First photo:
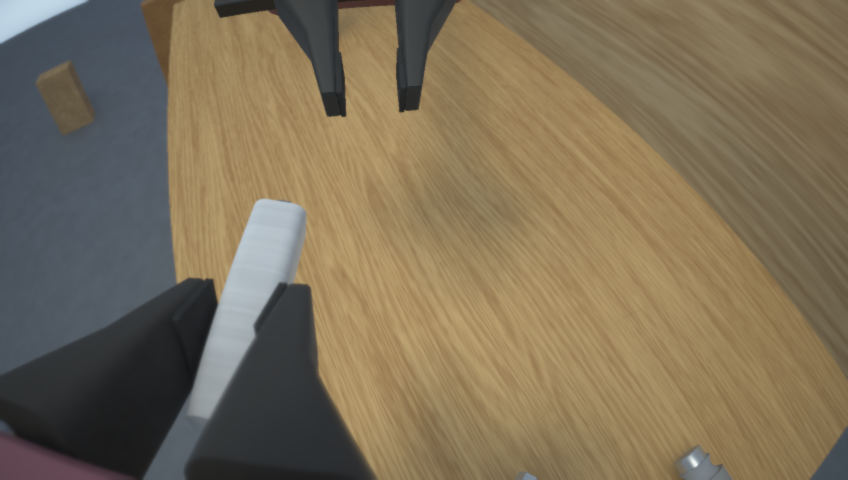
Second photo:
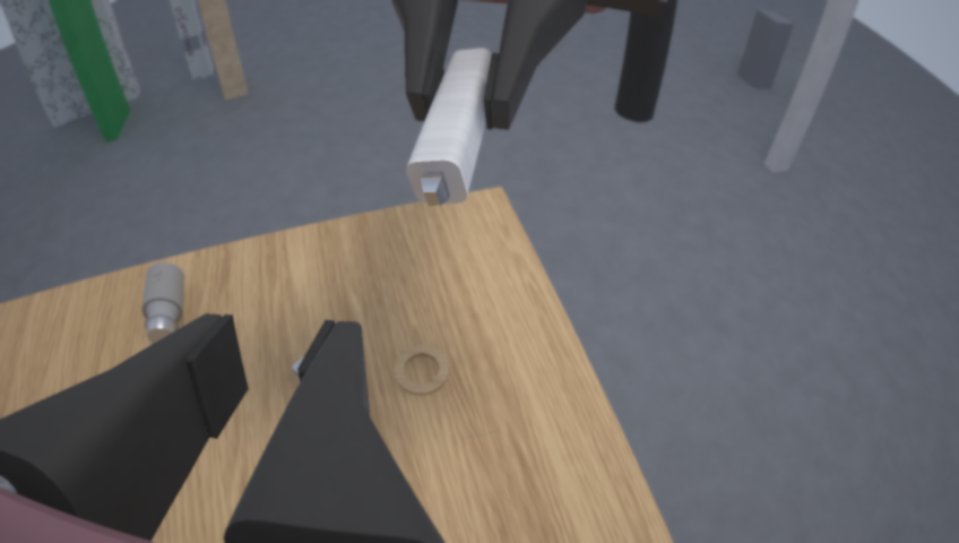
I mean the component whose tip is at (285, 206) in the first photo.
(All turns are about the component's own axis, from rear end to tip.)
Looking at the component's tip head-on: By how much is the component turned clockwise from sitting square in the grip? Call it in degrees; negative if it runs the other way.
-12
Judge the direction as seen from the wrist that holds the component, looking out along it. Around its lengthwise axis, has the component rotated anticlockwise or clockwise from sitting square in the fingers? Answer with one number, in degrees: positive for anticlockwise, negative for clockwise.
-12
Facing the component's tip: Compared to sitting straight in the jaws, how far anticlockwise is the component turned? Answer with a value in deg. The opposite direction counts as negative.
12
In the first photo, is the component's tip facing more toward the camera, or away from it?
Away
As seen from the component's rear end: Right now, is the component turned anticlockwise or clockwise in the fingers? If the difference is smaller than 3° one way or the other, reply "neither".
Clockwise
